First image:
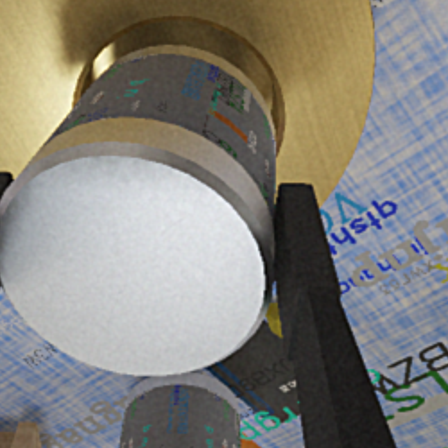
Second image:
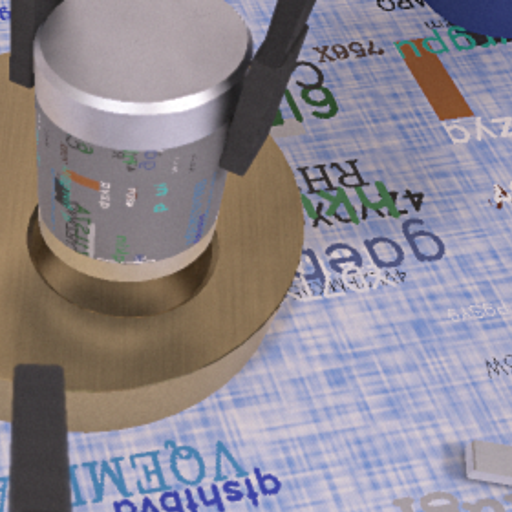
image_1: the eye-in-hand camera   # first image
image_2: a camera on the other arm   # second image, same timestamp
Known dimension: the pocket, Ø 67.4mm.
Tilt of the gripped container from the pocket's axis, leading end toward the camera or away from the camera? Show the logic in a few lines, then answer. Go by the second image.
If it were straight, the gripped container would be seen about 42° from end-on
It's seen about 46° from end-on
Its tail end leans 46 - 42 = 4° away from the camera, so its leading end points toward the camera
Answer: Toward
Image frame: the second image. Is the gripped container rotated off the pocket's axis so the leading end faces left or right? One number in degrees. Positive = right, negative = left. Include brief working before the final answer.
Leading end at [126, 219]
50 mm back along its center line: [136, 99]
If it were straight, that would be at [149, 107]
The difference has a component of 13.6 px left
At about 3.27 px/mm, that's 13.6 / 3.27 = 4.2 mm
Its tail end leans asin(4.2 / 50) = 5° that way, so its leading end points right
Answer: 5
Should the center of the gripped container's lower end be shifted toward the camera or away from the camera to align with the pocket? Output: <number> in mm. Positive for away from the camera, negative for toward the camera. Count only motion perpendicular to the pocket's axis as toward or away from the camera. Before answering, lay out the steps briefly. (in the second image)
The second image: leading end at [126, 219], pocket at [122, 239]
The first image: leading end at [175, 142], pocket at [177, 125]
Let g be the gap along the axis, d the offset away from the second image's camera, and s the offset to the right in the second image
s ≈ -0.2 mm
In the second image it looks 7.1 mm out along the axis: 0.65 g + 0.76 d = 7.1
In the first image it looks 5.4 mm out along the axis: 0.42 g - 0.84 d - 0.35 s = 5.4
Solving: g = 11.6 mm, d = -0.6 mm
Answer: 0.6
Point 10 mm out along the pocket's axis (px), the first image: [176, 138]
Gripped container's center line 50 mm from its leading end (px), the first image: [146, 226]
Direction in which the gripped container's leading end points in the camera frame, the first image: [0.13, -0.53, 0.84]
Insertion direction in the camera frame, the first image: [0.04, -0.56, 0.83]
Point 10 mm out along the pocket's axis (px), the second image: [126, 220]
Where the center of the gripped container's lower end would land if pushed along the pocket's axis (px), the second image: [121, 240]
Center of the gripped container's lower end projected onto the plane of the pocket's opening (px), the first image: [177, 127]
